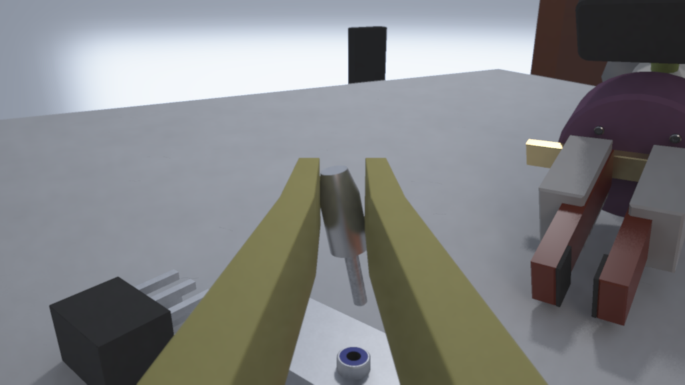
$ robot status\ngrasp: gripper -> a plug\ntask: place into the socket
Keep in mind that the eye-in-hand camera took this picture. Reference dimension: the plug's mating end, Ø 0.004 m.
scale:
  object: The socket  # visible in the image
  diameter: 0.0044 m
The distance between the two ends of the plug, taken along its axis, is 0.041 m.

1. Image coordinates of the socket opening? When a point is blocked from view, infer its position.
(353, 356)

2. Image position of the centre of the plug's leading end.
(360, 303)

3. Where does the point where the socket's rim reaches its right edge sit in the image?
(361, 356)

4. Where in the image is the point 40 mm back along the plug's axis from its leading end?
(334, 172)

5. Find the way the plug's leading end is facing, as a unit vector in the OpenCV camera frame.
[0.18, 0.92, 0.35]

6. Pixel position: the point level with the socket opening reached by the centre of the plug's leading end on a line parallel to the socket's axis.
(360, 352)

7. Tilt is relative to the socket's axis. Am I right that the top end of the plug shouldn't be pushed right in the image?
No

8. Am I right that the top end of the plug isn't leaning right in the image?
Yes

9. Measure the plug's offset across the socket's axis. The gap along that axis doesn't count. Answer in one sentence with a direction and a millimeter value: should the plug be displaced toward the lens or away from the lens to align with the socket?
It should be displaced 1.6 mm toward the lens.

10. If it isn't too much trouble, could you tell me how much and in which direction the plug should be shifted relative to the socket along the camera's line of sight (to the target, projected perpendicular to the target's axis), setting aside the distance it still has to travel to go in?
1.6 mm toward the camera

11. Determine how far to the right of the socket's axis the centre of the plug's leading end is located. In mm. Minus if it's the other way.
+1.9

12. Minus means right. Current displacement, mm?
-1.9 mm
